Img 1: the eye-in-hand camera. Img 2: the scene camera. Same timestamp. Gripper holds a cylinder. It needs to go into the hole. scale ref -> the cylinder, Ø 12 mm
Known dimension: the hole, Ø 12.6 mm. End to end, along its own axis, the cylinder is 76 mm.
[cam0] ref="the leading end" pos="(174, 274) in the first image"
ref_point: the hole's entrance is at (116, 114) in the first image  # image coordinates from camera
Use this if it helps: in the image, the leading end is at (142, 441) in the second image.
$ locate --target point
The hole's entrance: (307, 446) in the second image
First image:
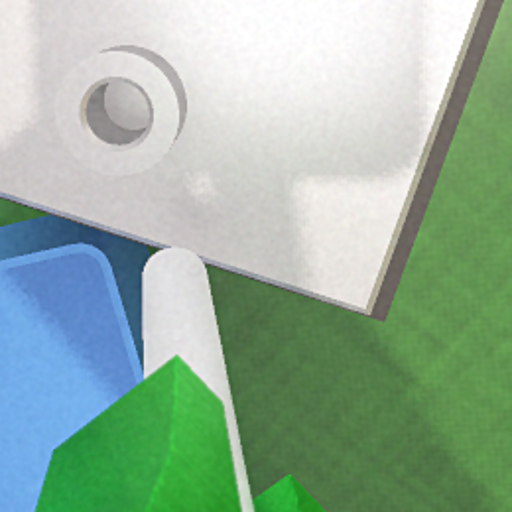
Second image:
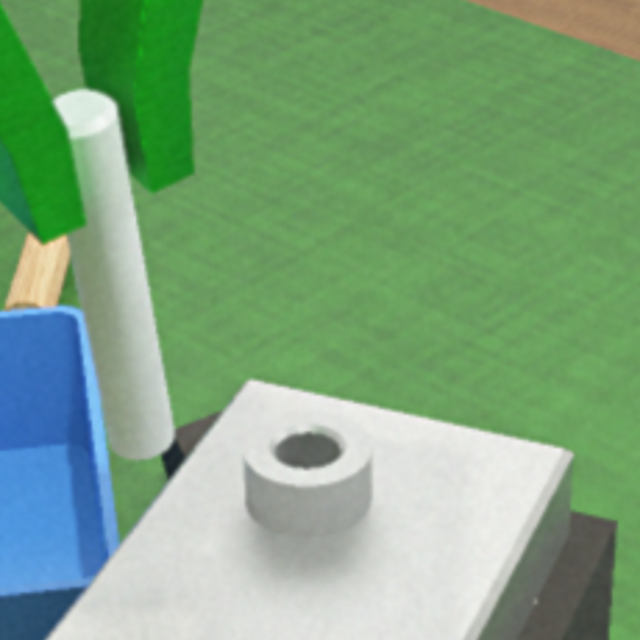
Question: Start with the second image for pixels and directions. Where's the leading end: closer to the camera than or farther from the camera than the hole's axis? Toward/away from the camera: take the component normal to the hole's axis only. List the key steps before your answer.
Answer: The second image: leading end at (142, 441), hole at (307, 446)
The first image: leading end at (174, 274), hole at (116, 114)
Let g be the gap along the axis, d the offset away from the second image's camera, and s the offset to the right in the second image
s ≈ -30.5 mm
In the second image it looks 1.5 mm out along the axis: 0.81 g + 0.58 d + 0.03 s = 1.5
In the first image it looks 10.7 mm out along the axis: 0.26 g + 0.84 d - 0.48 s = 10.7
Solving: g = 8.1 mm, d = -7.2 mm
Answer: Closer
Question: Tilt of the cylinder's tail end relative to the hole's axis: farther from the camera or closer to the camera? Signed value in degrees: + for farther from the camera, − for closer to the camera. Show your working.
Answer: If it were straight, the cylinder would be seen about 55° from end-on
It's seen about 46° from end-on
Its tail end leans 55 - 46 = 9° closer to the camera, so its leading end points farther from the camera
Answer: -9
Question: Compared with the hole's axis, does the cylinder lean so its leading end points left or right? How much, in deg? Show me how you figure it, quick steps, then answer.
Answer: Leading end at (142, 441)
50 mm back along its center line: (102, 232)
If it were straight, that would be at (127, 203)
The difference has a component of 24.7 px left
At about 5.9 px/mm, that's 24.7 / 5.9 = 4.2 mm
Its tail end leans asin(4.2 / 50) = 5° that way, so its leading end points right
Answer: Right, 5°
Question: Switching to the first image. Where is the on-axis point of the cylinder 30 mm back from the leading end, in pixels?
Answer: (182, 354)
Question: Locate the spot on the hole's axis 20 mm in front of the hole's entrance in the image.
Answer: (92, 134)
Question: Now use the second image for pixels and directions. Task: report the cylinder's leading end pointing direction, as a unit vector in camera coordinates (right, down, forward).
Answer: [0.09, 0.76, 0.64]
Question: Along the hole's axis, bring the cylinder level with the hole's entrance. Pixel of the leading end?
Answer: (144, 476)
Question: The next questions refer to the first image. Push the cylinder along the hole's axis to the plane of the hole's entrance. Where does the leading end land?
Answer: (179, 260)
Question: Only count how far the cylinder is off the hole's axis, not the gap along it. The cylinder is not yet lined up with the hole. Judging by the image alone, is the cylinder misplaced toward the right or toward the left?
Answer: Toward the right
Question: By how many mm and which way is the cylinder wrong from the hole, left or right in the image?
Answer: 12.6 mm right
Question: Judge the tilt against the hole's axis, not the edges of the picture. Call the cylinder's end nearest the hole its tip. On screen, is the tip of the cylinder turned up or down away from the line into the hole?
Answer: up
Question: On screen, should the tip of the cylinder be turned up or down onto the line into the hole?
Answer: down
